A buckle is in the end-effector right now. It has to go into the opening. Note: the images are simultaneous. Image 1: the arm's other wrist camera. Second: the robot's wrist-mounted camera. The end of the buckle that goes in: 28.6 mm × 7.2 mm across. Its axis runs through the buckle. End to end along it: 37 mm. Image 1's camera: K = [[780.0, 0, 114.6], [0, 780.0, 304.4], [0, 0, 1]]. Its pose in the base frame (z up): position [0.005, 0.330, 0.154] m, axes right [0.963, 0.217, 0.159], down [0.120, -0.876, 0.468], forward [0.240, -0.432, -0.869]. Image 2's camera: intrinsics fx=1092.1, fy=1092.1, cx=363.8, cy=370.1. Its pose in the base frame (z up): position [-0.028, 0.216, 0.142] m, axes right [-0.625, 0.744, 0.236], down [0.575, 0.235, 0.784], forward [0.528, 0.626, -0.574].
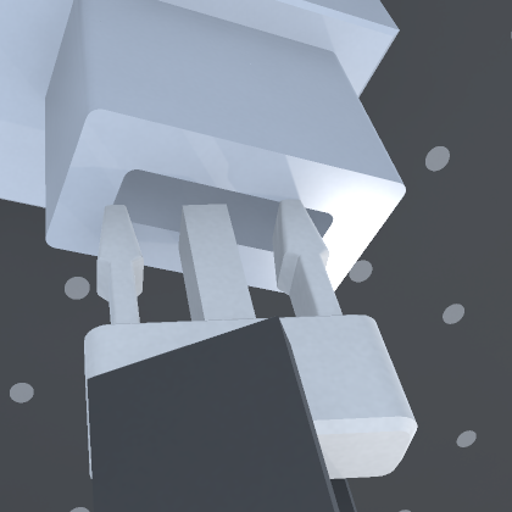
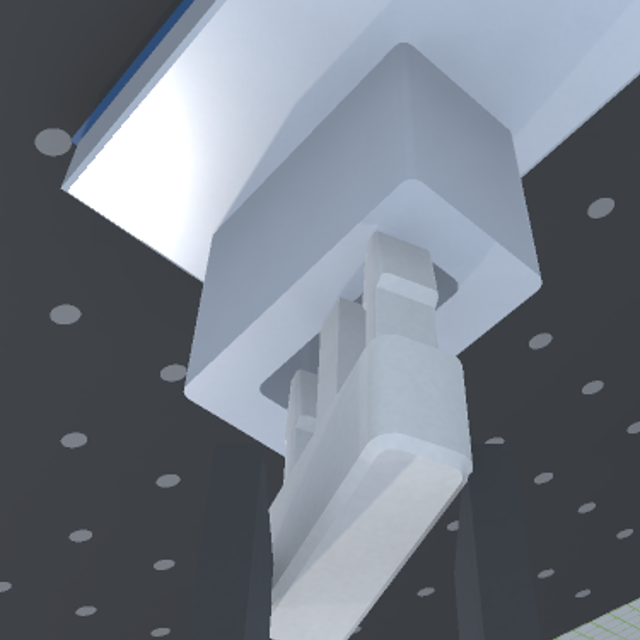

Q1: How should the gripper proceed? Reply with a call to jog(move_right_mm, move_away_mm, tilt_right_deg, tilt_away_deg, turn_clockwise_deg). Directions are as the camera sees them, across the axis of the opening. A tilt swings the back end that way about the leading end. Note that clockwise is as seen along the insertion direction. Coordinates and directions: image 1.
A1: jog(3.1, -0.2, 0, 0, 17)
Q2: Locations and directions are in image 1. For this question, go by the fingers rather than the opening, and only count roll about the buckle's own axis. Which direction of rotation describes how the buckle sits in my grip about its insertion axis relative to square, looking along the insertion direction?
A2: Clockwise
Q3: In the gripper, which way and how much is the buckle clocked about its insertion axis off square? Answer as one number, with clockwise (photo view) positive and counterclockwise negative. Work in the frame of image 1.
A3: 24.6°
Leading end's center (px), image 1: (201, 223)
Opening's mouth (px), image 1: (223, 216)
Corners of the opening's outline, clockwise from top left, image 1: (128, 167), (337, 215), (308, 259), (107, 217)
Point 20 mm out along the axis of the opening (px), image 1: (252, 328)
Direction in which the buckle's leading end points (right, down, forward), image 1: [-0.06, -0.72, 0.69]
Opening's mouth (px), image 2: (355, 340)
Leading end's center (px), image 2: (357, 321)
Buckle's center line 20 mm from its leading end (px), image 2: (356, 437)
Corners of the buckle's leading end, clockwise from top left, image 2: (374, 229), (432, 251), (341, 401), (289, 383)
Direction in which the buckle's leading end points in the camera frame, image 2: [0.00, -0.66, 0.75]
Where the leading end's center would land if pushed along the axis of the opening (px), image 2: (357, 320)
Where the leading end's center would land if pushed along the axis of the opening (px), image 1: (201, 223)
